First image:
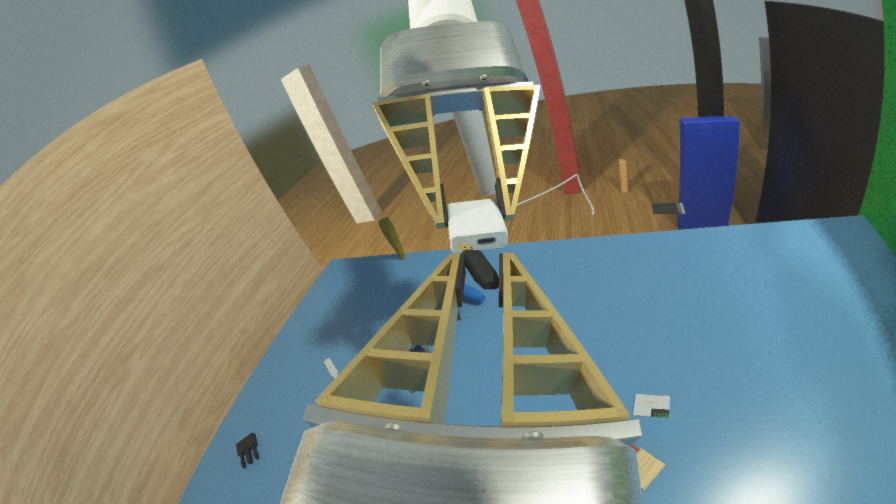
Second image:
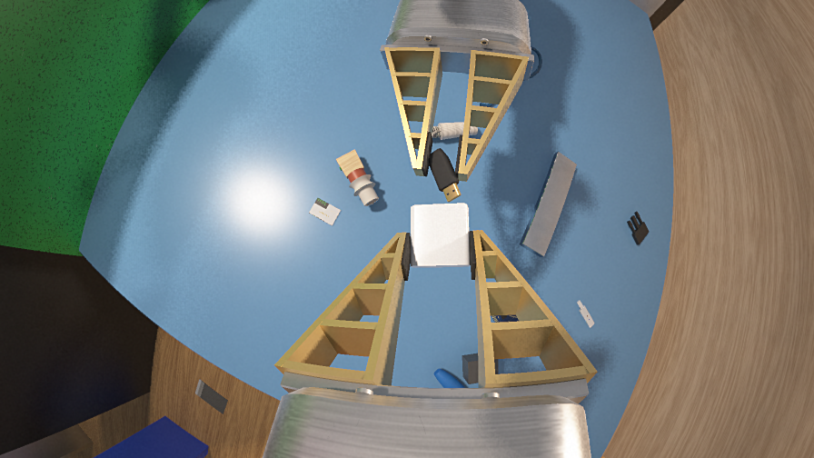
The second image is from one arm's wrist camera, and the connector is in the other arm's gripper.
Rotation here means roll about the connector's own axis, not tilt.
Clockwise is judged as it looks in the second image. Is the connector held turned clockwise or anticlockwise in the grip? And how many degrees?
anticlockwise, 29°
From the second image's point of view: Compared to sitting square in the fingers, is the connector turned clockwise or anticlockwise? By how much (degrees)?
anticlockwise, 29°
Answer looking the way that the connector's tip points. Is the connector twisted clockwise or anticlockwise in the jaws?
clockwise
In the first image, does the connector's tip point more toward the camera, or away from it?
away
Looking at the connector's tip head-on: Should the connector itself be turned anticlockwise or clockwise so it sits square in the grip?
clockwise
